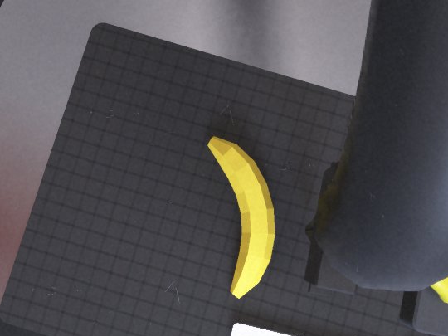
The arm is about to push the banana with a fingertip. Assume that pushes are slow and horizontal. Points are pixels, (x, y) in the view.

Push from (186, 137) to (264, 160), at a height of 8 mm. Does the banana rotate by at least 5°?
Yes.
